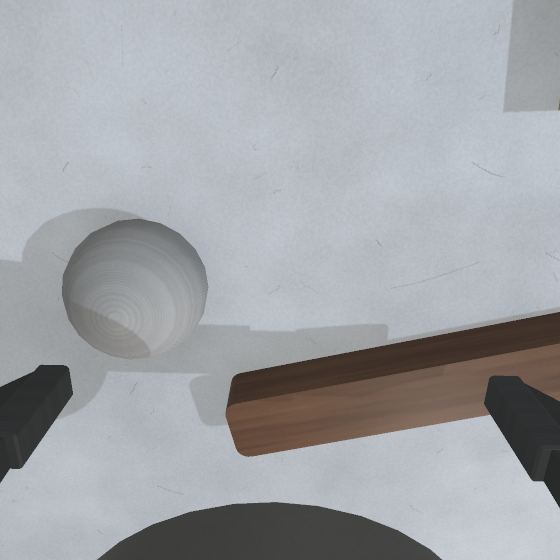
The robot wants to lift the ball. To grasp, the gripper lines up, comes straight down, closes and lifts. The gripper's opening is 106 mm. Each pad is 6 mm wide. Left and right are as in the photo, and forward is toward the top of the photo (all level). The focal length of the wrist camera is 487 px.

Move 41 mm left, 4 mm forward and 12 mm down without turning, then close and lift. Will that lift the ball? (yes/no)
no

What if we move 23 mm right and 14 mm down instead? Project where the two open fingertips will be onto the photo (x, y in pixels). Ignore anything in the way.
[174, 353] and [550, 362]
